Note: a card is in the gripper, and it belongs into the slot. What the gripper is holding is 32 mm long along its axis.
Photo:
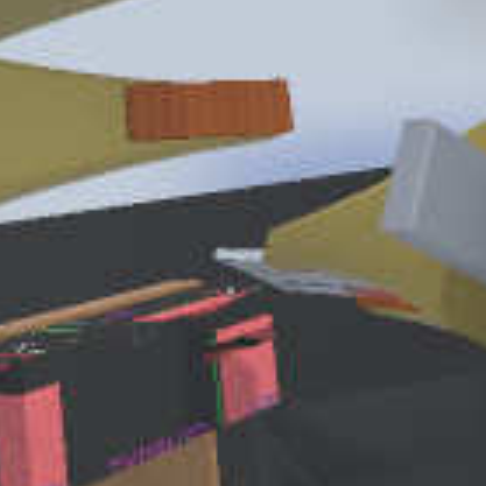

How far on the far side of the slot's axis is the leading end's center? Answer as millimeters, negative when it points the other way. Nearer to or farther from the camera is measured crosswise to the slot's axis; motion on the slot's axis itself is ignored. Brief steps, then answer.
Leading end at (253, 270), slot at (240, 343)
Gap along the axis ≈ 9.5 mm
Pushed straight in, it lands at (218, 272)
Its miss has a component of 22.3 px towards the camera
Scale that way ≈ 2.8 px/mm
Offset = 22.3 / 2.8 = 8.0 mm
Answer: -8.0
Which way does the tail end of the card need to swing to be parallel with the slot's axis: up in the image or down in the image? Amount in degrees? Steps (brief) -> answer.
Leading end at (253, 270)
20 mm back along its center line: (323, 274)
If it were straight, that would be at (333, 266)
The difference has a component of 7.8 px down in the image
At about 4.99 px/mm, that's 7.8 / 4.99 = 1.6 mm
Its tail end leans asin(1.6 / 20) = 5° that way, so its leading end points up in the image
Answer: up, 5 degrees
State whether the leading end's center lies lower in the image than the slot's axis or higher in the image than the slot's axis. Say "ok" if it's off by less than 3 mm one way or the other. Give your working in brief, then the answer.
Leading end at (253, 270), slot at (240, 343)
Gap along the axis ≈ 9.5 mm
Pushed straight in, it lands at (218, 272)
Its miss has a component of 71.5 px up in the image
Scale that way ≈ 4.71 px/mm
Offset = 71.5 / 4.71 = 15.2 mm
Answer: higher
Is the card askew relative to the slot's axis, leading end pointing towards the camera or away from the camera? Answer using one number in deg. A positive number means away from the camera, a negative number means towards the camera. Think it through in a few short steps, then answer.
If it were straight, the card would be seen about 54° from end-on
It's seen about 44° from end-on
Its tail end leans 54 - 44 = 10° towards the camera, so its leading end points away from the camera
Answer: 10
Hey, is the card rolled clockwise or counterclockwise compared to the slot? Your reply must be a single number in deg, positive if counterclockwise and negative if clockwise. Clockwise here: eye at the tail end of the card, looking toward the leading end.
-26
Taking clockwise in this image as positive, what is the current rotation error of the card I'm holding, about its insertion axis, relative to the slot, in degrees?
+26°
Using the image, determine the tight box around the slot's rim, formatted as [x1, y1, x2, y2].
[204, 324, 274, 364]
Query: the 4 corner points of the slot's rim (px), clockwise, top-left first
(204, 347), (272, 324), (274, 339), (205, 364)
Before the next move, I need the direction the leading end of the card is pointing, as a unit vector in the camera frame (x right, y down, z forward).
[-0.78, 0.09, 0.62]
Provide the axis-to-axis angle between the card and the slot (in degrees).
11 degrees
